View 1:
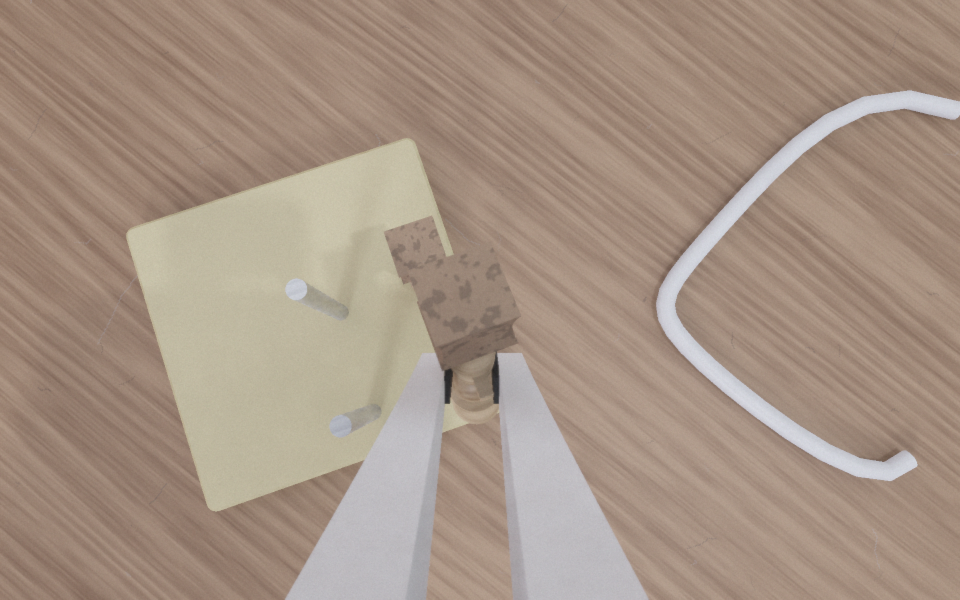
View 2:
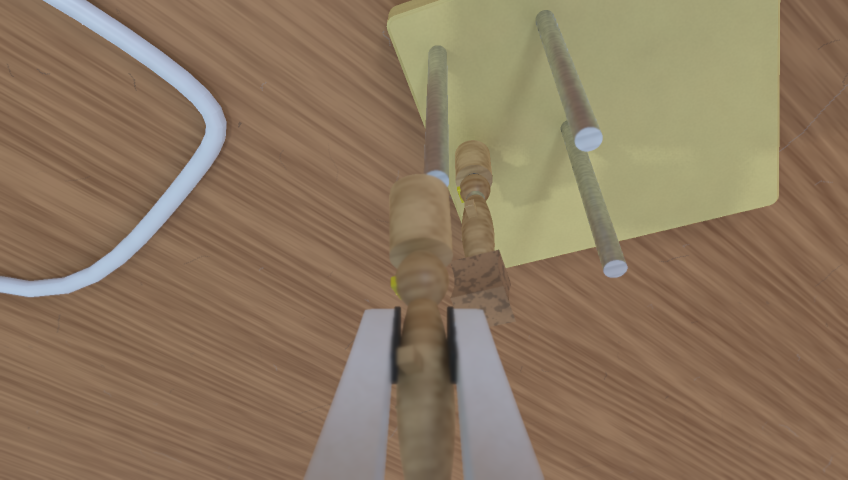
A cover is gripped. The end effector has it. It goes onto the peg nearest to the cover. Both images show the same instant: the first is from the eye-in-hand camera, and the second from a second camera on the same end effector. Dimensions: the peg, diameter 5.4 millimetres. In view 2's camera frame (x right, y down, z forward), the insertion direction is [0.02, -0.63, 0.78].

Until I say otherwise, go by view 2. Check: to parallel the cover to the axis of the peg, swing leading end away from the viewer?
yes

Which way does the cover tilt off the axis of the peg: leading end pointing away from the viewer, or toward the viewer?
toward

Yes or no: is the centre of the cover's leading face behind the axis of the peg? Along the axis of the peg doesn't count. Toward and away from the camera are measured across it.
no

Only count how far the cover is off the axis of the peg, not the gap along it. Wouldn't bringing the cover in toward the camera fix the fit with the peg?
No

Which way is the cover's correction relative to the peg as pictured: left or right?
Right

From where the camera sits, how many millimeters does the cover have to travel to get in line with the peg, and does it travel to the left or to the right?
3.3 mm, to the right

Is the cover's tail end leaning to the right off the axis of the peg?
yes
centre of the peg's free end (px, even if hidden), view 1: (462, 383)
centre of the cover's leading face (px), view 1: (476, 400)
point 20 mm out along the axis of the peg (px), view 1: (462, 385)
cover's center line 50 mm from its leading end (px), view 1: (468, 336)
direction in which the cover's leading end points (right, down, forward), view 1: [0.03, 0.35, 0.94]
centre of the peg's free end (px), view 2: (436, 181)
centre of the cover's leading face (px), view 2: (419, 193)
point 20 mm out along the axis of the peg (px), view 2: (435, 241)
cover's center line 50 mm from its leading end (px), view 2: (427, 452)
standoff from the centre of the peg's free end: 9.7 mm
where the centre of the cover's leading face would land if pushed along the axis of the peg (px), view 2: (420, 166)
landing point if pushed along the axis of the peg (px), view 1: (475, 398)

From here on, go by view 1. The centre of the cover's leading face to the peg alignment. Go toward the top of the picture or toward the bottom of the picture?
up

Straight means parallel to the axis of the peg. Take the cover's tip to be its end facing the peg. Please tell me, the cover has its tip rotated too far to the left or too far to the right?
Too far to the right.
